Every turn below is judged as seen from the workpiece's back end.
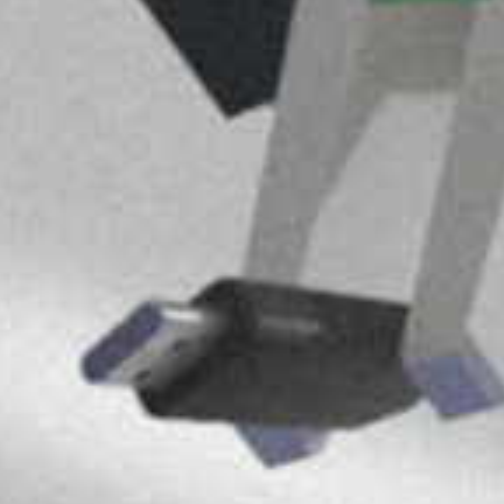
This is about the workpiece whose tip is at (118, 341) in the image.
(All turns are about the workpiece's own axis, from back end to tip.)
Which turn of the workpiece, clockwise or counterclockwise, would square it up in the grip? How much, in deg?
19° counterclockwise
